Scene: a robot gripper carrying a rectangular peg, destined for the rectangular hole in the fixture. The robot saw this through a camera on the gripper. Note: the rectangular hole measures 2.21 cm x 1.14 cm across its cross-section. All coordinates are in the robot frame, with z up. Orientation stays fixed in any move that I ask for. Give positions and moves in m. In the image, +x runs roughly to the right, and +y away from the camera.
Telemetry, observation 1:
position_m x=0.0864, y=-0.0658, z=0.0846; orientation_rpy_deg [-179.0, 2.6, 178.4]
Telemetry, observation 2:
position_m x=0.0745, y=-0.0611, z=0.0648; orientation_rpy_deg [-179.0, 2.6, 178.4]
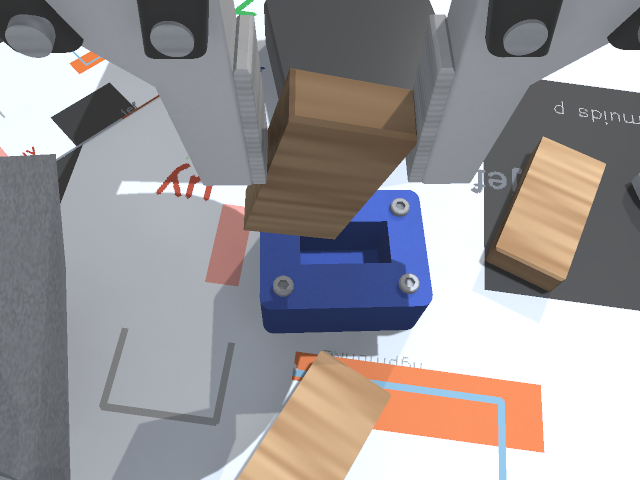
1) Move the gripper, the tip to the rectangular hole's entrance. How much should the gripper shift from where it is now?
x=0.0137, y=0.0018, z=-0.0171
